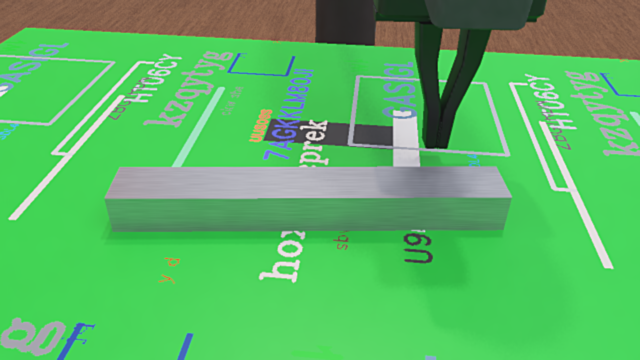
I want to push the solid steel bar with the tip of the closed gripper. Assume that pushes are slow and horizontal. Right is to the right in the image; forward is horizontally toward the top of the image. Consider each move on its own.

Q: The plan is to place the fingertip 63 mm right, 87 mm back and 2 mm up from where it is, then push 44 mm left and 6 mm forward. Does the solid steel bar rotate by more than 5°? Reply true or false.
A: false

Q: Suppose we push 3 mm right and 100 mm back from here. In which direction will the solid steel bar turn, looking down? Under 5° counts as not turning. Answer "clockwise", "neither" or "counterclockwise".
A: clockwise

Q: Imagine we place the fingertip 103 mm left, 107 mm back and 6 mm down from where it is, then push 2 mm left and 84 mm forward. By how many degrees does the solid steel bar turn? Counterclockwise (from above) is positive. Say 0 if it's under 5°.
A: -32

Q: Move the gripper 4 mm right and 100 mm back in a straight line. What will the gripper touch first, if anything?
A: The solid steel bar

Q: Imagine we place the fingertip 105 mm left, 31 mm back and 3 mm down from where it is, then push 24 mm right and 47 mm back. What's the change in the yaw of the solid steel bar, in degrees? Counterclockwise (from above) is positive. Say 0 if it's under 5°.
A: 0

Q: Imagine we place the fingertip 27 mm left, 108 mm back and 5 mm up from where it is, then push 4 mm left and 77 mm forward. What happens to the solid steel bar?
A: It slides, and turns counterclockwise by about 25° (seen from above).

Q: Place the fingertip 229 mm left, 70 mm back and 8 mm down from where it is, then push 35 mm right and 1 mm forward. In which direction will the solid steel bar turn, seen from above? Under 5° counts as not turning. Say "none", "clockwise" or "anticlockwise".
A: none
